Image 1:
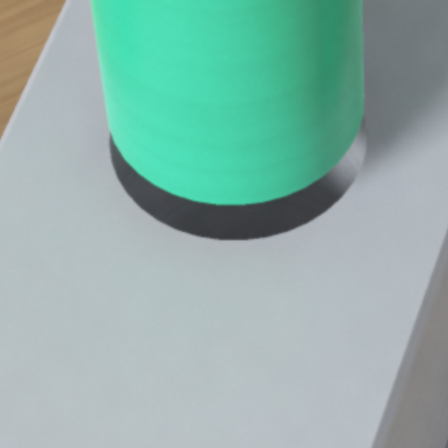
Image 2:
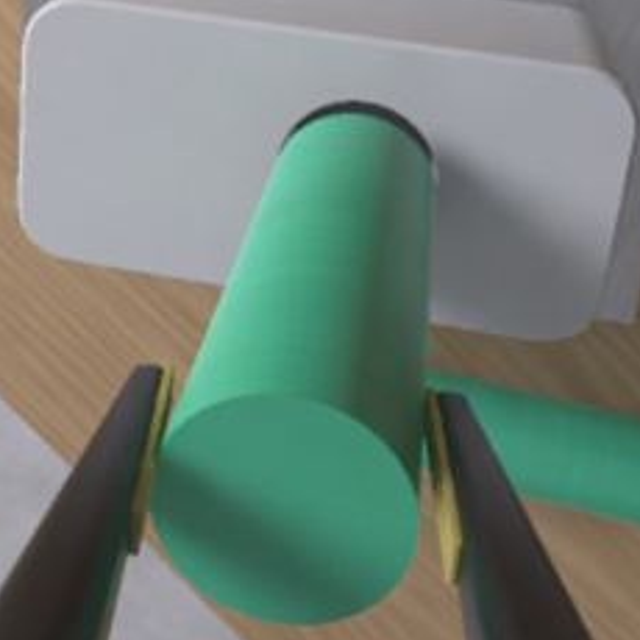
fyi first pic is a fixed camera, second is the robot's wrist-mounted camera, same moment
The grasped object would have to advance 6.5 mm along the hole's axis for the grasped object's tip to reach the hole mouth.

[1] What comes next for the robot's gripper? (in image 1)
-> It's lined up and straight, so guide it straight in.
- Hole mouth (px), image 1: (238, 137)
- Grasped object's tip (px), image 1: (235, 102)
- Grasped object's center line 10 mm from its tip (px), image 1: (231, 46)
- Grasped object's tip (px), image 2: (353, 191)
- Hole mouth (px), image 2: (356, 177)
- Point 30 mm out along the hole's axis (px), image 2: (339, 249)
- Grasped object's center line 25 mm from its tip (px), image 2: (339, 254)
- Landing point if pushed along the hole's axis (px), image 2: (356, 177)
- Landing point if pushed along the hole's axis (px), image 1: (238, 137)
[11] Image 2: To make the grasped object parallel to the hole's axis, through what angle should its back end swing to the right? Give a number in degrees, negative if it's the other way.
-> 0
